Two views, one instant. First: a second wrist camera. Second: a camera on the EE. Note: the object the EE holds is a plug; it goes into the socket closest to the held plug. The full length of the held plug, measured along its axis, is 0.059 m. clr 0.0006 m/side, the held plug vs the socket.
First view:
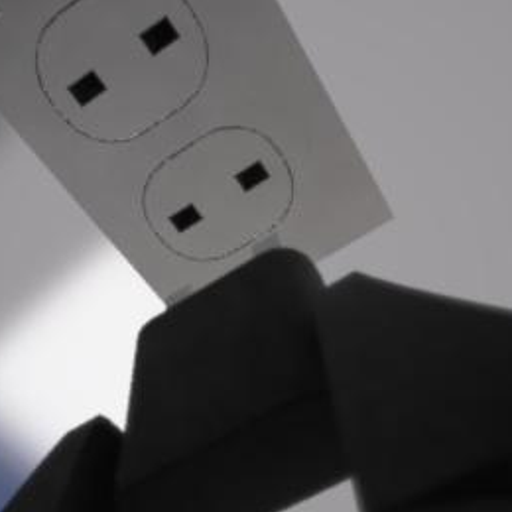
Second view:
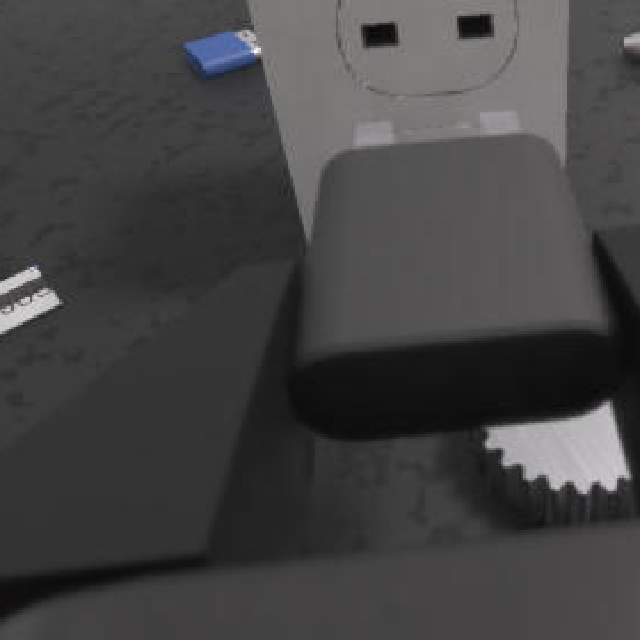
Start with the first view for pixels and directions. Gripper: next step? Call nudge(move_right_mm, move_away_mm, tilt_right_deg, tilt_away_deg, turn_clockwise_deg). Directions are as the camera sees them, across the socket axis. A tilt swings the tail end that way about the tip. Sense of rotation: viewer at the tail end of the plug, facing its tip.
nudge(0.2, 0.4, 0, 0, 0)
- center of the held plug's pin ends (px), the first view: (224, 270)
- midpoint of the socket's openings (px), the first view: (218, 197)
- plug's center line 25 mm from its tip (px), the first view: (231, 337)
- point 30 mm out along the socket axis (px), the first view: (223, 246)
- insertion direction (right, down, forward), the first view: [-0.08, -0.52, 0.85]
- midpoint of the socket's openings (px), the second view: (427, 31)
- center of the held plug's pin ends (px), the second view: (436, 125)
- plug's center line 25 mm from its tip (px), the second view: (444, 209)
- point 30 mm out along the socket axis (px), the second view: (433, 91)
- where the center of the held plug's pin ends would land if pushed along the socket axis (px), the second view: (427, 33)
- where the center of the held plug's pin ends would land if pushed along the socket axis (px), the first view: (217, 196)
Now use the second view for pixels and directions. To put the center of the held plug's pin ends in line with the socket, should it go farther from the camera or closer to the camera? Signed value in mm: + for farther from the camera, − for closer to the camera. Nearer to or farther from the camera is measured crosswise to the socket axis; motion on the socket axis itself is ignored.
0
